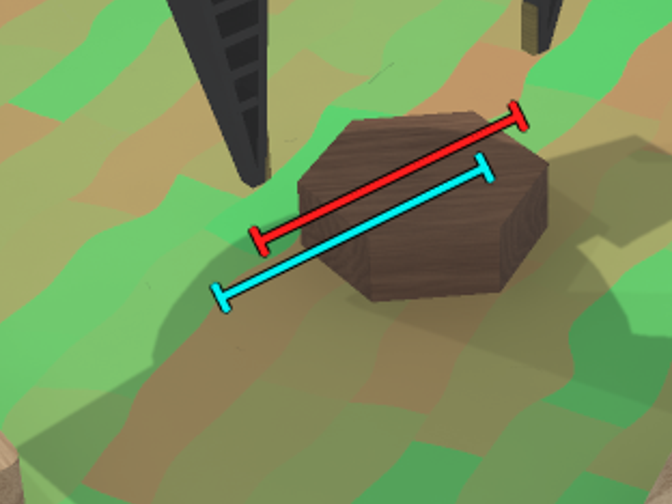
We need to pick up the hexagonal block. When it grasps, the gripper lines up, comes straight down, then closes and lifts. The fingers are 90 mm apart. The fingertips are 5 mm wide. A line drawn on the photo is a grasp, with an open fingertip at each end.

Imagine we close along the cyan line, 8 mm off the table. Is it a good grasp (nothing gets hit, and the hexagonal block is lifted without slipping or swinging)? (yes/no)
no
